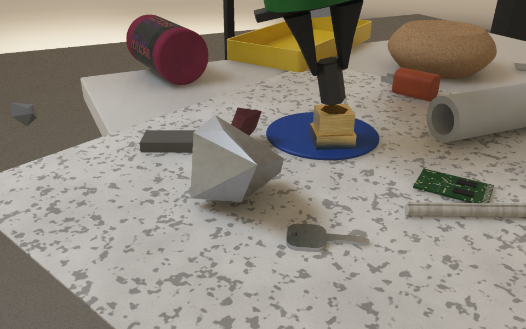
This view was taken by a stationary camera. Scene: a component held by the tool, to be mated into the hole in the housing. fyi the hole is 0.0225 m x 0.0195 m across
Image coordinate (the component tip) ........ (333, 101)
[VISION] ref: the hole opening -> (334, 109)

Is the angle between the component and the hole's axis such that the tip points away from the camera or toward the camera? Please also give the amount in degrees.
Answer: 2° away
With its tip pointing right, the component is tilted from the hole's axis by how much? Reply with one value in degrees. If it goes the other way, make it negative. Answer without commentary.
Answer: +12
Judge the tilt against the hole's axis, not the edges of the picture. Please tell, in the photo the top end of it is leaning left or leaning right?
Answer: left
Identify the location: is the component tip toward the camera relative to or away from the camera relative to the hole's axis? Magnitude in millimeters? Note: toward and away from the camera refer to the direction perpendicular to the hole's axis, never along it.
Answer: Unclear from this view: somewhere between 4 mm toward and 6 mm away. I'd look again from closer, or from another side.
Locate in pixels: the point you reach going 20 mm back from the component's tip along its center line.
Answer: (330, 77)
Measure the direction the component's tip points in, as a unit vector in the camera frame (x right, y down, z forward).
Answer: [0.20, 0.86, 0.46]
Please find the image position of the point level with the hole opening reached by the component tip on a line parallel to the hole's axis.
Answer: (333, 109)
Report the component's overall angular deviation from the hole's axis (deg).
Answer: 12
